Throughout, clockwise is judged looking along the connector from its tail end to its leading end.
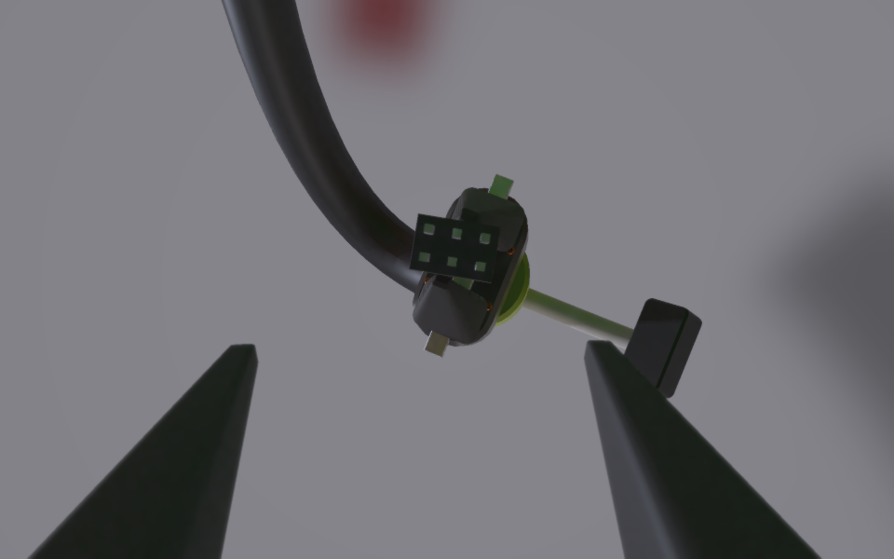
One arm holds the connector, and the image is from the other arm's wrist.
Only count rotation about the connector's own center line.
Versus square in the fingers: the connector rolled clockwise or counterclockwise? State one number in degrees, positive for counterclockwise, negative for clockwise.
-13
